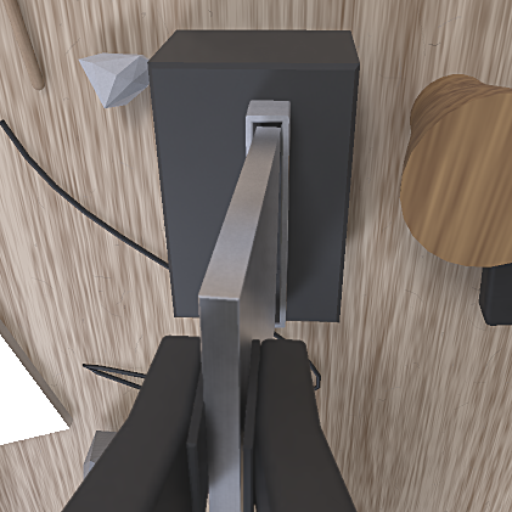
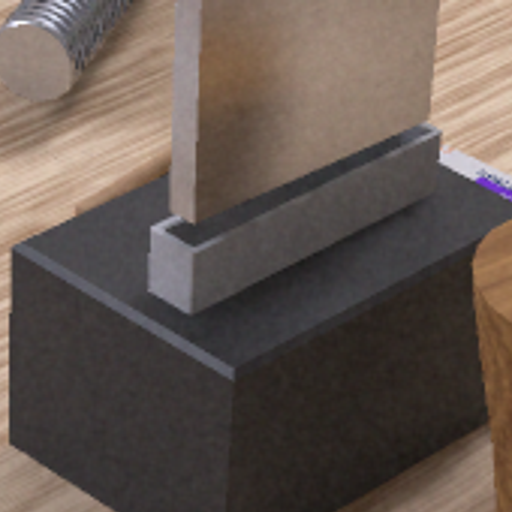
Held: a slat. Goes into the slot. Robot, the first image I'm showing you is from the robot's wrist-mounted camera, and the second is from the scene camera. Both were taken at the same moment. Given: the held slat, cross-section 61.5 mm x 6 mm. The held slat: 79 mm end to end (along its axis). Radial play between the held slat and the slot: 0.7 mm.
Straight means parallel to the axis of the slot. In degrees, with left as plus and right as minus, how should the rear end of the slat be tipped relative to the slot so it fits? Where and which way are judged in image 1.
-2.3°
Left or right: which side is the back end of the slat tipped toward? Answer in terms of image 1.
Left
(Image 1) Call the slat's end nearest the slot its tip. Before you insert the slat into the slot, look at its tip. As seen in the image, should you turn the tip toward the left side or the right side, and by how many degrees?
The left side, 2.3 degrees
